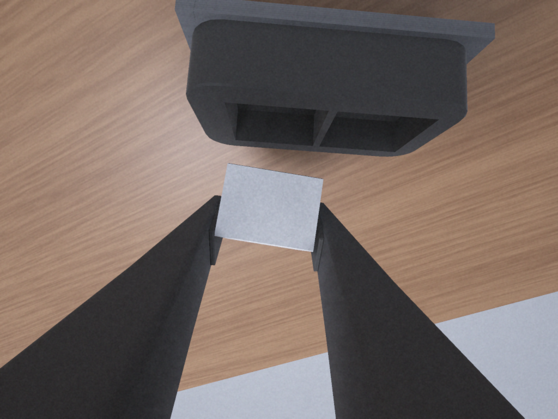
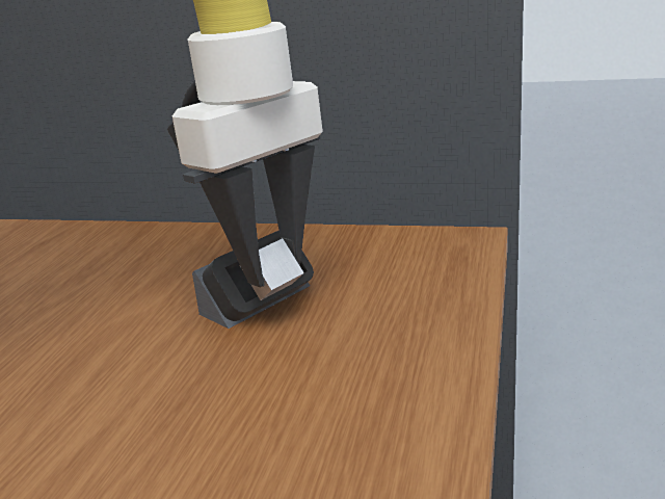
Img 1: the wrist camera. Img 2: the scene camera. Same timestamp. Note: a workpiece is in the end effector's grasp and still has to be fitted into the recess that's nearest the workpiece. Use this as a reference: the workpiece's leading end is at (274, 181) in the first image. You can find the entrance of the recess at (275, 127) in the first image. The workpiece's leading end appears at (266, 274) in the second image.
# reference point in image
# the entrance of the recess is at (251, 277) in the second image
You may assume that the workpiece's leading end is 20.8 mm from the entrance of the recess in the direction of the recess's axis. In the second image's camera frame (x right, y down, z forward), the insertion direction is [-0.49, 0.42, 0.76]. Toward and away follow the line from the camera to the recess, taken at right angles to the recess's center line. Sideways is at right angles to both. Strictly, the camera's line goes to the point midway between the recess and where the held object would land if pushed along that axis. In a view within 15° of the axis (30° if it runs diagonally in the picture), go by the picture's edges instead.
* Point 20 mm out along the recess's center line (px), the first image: (272, 175)
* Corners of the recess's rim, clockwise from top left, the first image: (224, 102), (328, 110), (312, 145), (235, 140)
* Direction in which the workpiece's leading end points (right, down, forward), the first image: [0.16, -0.98, 0.13]
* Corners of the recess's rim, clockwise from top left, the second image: (224, 267), (255, 253), (276, 287), (245, 302)
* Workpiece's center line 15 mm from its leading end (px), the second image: (272, 268)
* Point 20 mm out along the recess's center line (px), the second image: (260, 268)
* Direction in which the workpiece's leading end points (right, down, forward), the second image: [-0.42, 0.38, 0.82]
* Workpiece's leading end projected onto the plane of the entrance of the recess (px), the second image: (256, 283)
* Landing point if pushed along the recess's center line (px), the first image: (277, 134)
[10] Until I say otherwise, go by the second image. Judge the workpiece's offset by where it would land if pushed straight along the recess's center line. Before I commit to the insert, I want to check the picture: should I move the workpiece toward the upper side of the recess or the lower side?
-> Move it toward the upper side in the picture.
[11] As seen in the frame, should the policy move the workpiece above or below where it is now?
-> Above
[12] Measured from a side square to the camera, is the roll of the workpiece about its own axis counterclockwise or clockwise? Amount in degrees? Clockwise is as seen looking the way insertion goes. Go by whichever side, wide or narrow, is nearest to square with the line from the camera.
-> 16 deg clockwise
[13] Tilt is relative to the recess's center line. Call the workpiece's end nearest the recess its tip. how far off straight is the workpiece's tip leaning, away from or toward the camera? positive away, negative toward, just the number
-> +5°
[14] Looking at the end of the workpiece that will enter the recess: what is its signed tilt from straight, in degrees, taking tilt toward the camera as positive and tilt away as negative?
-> -5°
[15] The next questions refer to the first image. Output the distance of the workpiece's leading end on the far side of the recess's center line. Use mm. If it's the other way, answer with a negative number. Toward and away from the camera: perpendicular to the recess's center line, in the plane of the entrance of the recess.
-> +7.4
